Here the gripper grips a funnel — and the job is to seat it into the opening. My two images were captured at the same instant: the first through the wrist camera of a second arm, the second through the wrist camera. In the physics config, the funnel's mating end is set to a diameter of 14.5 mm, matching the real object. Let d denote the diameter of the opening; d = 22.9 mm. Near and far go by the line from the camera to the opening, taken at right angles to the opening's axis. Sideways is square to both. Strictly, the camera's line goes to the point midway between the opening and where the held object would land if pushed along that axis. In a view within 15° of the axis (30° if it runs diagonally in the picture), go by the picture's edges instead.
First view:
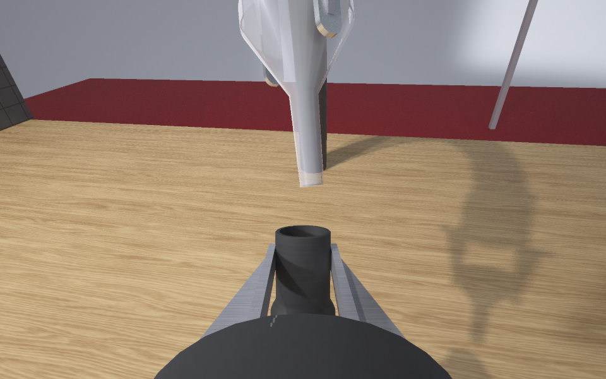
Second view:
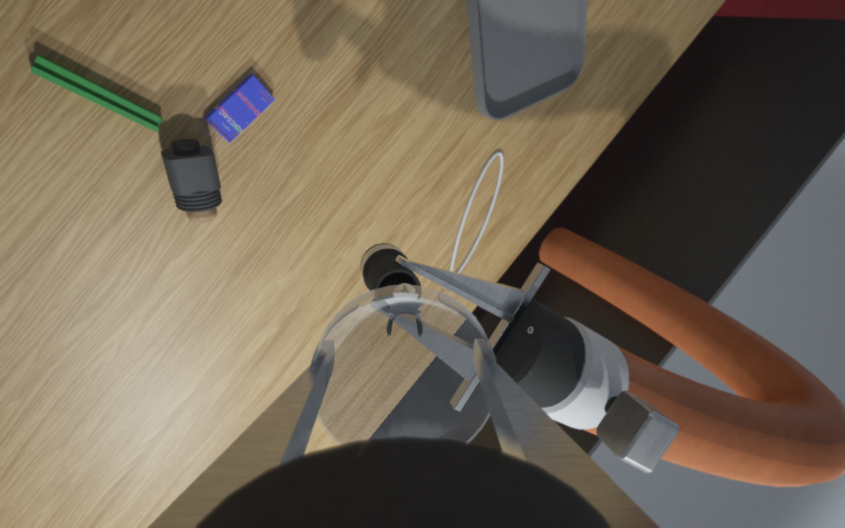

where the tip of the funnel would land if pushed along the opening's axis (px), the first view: (312, 229)
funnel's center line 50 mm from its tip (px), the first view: (302, 86)
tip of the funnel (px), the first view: (312, 186)
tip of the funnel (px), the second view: (404, 294)
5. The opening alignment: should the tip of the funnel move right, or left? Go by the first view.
left
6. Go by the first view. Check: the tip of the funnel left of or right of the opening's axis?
right
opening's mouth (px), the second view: (398, 292)
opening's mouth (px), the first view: (303, 230)
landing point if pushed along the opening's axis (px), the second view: (397, 282)
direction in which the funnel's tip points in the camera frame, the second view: [-0.04, -0.23, 0.97]
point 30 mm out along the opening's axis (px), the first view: (303, 168)
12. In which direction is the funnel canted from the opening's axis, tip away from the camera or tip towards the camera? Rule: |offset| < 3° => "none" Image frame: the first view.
towards
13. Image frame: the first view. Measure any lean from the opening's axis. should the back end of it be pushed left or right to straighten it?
right
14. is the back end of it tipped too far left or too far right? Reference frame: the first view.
left
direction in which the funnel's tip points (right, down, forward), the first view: [0.09, 0.99, -0.06]
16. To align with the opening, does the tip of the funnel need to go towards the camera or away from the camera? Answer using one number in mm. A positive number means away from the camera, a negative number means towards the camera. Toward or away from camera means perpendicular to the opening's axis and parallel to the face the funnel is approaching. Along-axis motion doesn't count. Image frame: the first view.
-2.9
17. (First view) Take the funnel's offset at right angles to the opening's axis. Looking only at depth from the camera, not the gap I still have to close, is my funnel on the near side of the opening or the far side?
It's on the far side.
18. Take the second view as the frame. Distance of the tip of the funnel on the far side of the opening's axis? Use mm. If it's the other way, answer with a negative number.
-4.7
